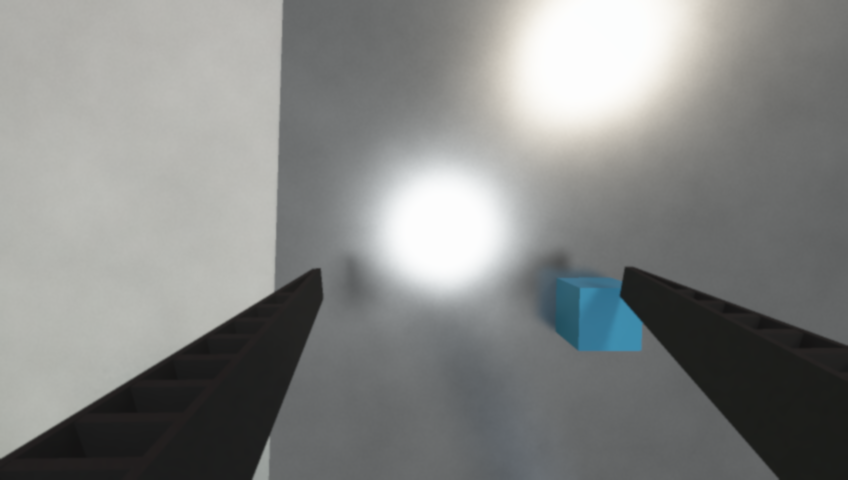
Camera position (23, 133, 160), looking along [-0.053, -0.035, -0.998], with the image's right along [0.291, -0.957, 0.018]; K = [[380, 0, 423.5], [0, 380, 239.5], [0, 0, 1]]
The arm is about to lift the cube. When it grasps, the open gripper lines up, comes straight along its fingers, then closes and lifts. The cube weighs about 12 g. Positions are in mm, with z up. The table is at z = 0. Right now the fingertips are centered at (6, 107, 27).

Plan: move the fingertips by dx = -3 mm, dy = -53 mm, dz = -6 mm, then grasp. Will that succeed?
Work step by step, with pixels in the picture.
Open fingertips: (463, 327) and (743, 325)
Their height above the table: 21 mm
Way in: clear.
The fingers overlap it by 4 mm from their tips.
Width at the pads: 22 mm
Once gripped, the pads press on it head-on.
Weight: about 12 g
Center of mass: (595, 311)
The pads can hold that.
Answer: Yes.

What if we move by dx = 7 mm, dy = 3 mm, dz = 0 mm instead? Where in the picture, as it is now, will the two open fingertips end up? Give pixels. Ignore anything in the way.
(318, 262) and (619, 260)

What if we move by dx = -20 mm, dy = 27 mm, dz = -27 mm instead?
(264, 298) and (514, 297)

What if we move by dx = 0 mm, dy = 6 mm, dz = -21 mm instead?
(320, 270) and (580, 268)
